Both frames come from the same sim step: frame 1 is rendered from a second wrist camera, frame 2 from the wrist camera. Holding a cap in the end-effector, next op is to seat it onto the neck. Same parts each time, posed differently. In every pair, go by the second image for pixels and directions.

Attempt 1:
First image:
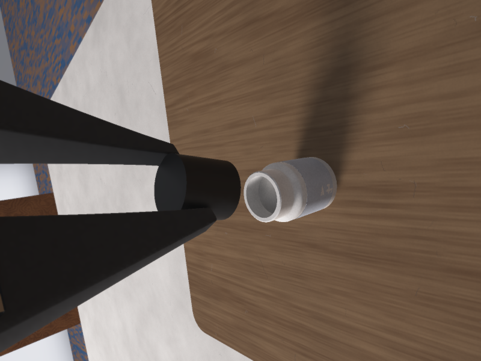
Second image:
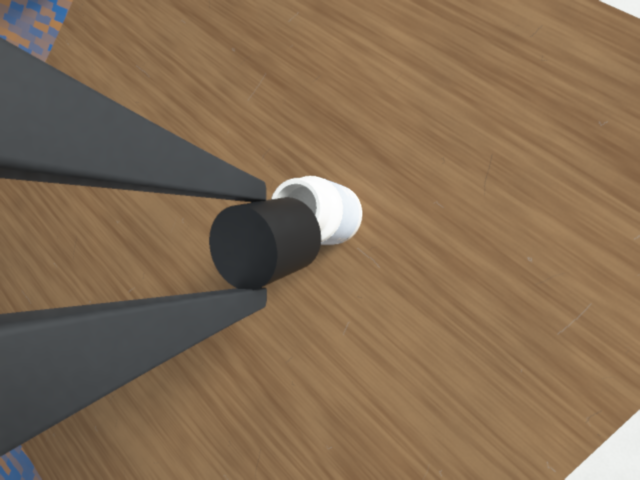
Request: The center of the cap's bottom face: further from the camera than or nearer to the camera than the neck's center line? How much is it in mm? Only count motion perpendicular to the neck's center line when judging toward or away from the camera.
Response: nearer, 7 mm

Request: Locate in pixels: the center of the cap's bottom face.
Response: (289, 234)

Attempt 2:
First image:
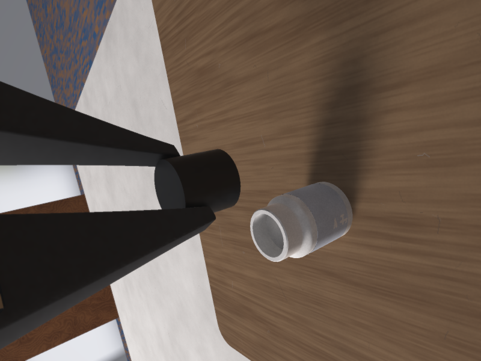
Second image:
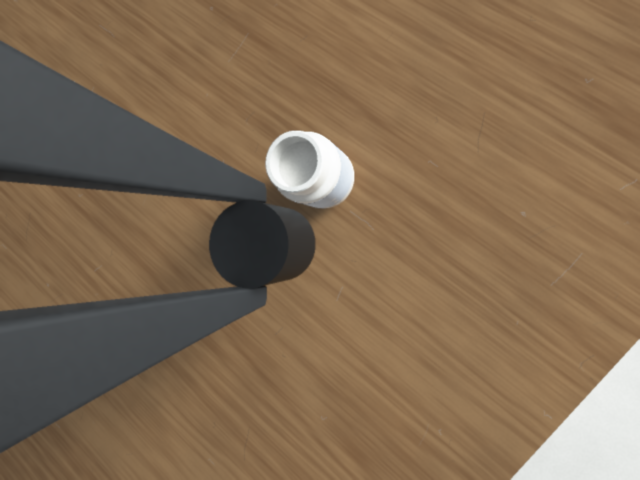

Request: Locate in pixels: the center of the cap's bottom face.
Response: (281, 244)

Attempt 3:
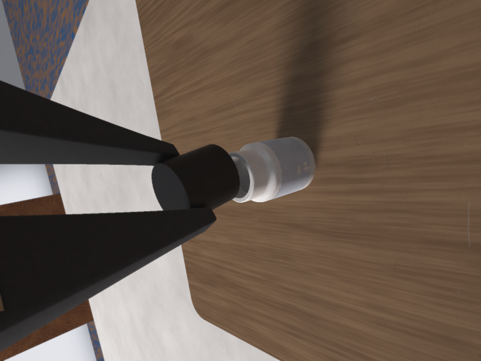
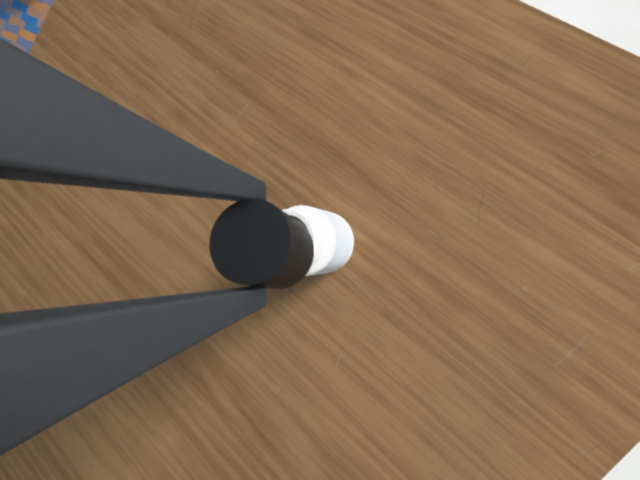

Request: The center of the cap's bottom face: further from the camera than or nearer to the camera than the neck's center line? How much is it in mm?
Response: 0 mm

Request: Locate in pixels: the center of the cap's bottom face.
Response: (279, 252)

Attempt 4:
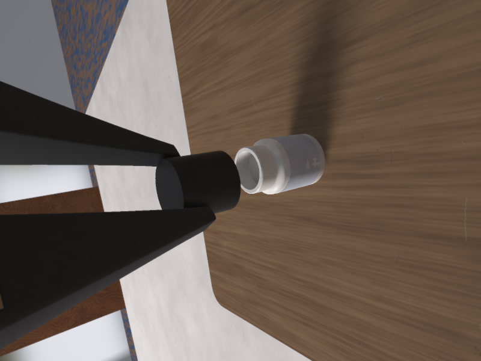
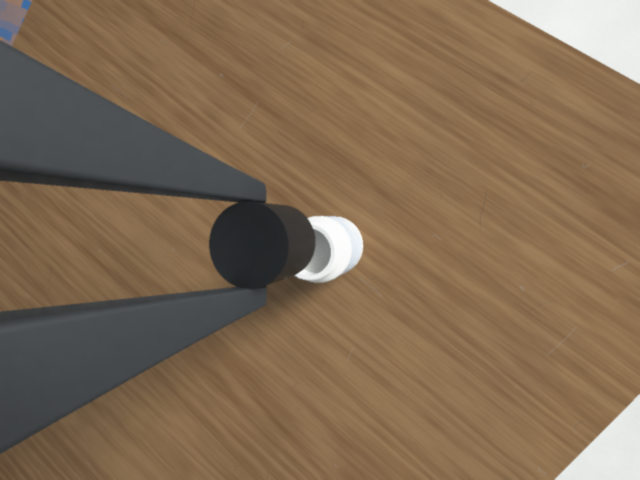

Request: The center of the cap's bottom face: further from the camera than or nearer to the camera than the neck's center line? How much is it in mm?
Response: further, 3 mm

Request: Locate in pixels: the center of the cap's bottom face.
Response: (281, 241)

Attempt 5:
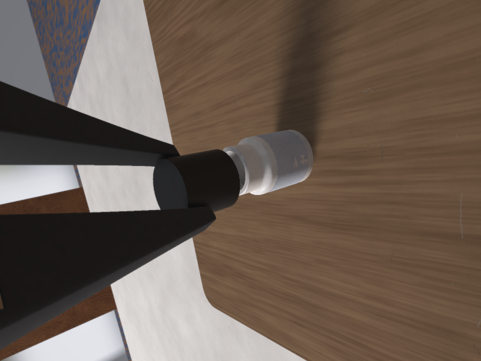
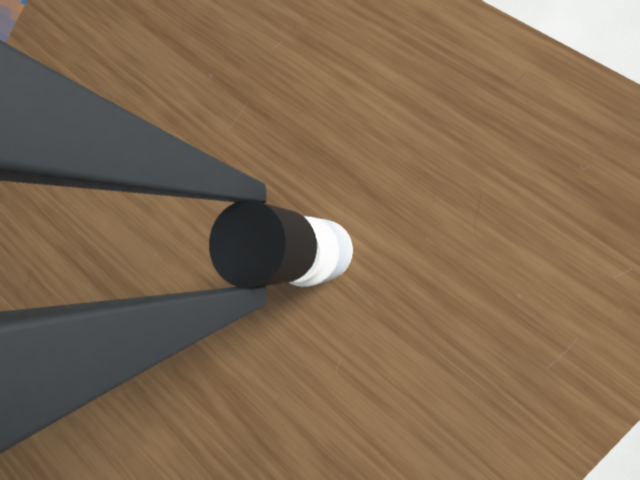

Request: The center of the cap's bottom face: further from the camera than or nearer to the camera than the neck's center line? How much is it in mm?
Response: 0 mm

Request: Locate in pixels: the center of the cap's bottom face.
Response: (283, 246)
